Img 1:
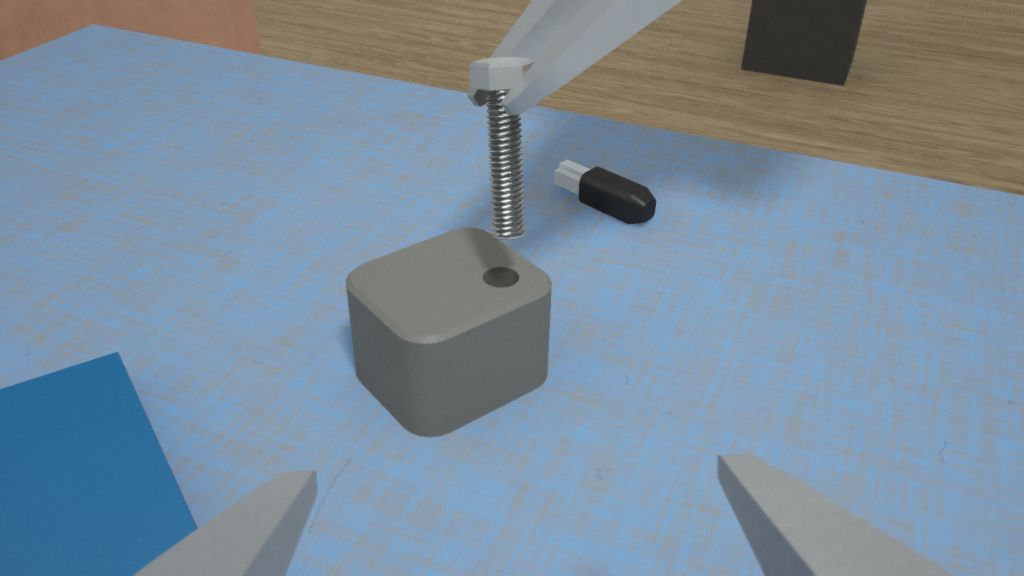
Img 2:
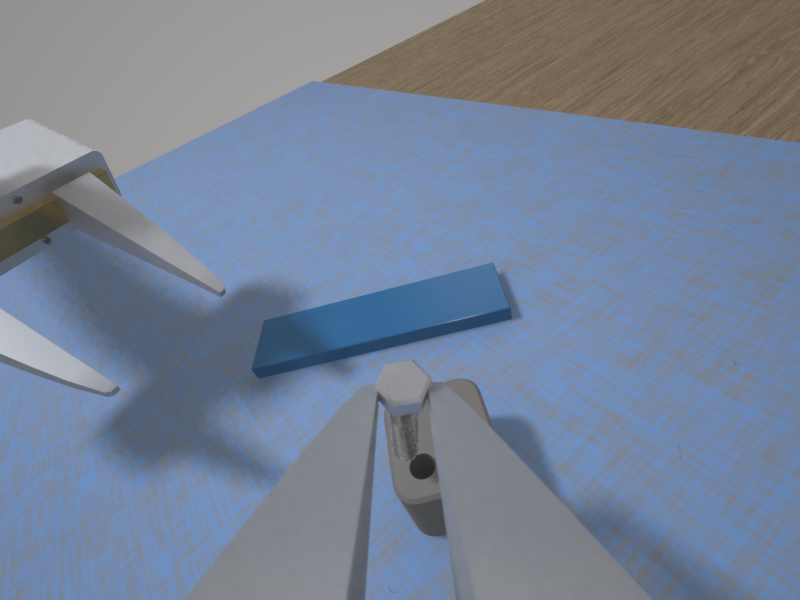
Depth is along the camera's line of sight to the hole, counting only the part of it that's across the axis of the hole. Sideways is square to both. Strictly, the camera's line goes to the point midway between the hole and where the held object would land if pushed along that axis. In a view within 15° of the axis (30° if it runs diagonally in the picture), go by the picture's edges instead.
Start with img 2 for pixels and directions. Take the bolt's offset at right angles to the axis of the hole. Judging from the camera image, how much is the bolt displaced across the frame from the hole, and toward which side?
3 mm toward the left
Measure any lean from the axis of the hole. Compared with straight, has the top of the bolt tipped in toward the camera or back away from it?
It has tipped 10 degrees in toward the camera.
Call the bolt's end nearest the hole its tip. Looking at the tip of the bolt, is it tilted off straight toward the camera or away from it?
Away
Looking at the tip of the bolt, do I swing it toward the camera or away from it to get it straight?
Toward
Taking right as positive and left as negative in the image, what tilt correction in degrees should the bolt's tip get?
11°
